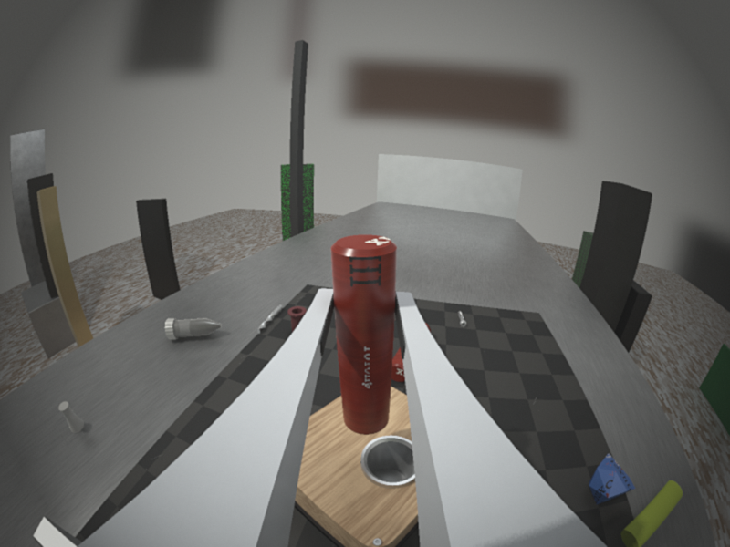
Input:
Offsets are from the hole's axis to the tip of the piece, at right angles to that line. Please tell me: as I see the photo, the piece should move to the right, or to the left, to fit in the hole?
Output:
To the right

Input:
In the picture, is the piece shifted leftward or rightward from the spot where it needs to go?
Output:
It's shifted leftward.

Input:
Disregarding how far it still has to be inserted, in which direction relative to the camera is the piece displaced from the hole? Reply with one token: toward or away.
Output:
away

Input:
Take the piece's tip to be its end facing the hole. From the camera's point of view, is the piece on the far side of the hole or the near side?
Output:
The far side

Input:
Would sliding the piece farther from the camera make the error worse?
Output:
Yes

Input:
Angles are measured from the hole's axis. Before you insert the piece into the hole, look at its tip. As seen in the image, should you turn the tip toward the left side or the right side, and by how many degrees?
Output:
The left side, 3 degrees

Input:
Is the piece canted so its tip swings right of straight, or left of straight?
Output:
Right

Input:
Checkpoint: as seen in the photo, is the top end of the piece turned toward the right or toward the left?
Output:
left
